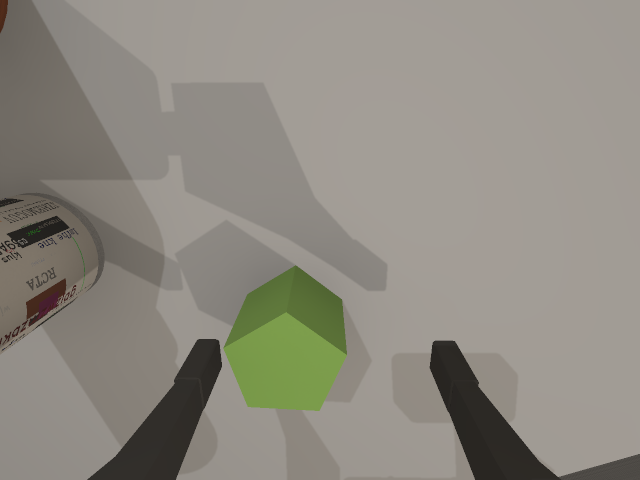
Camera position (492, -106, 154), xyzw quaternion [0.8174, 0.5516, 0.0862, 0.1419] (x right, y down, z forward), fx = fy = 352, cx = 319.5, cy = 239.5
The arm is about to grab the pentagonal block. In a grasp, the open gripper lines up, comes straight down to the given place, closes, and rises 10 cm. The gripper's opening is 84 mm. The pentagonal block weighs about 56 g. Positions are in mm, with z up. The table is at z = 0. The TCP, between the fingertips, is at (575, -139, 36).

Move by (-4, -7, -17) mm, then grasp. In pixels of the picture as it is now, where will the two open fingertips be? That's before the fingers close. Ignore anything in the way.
(213, 327) and (401, 328)

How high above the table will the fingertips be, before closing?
19 mm

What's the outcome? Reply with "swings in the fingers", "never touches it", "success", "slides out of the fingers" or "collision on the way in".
success
